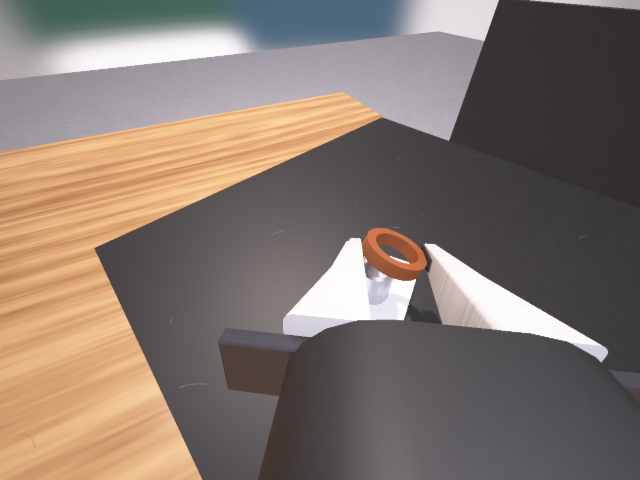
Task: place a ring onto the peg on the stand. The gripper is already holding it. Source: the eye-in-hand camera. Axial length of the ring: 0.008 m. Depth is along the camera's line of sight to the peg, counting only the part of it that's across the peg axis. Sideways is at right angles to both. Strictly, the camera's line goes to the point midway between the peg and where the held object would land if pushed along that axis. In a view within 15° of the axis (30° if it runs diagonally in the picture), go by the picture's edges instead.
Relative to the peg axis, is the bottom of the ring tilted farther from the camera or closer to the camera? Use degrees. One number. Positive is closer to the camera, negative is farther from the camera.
+17
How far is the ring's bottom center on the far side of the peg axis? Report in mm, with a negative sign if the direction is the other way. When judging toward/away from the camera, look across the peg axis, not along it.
0
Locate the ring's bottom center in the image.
(390, 258)
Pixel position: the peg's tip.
(377, 265)
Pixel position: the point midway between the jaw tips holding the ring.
(391, 246)
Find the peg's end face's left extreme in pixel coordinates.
(362, 261)
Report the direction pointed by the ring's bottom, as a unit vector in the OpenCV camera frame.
[-0.32, 0.77, 0.55]
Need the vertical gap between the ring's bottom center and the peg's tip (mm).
9 mm
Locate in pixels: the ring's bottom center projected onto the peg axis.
(380, 255)
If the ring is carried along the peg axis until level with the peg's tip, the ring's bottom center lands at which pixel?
(387, 268)
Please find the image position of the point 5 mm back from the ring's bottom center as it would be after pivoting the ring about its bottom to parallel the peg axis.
(391, 252)
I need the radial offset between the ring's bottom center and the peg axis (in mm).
6 mm
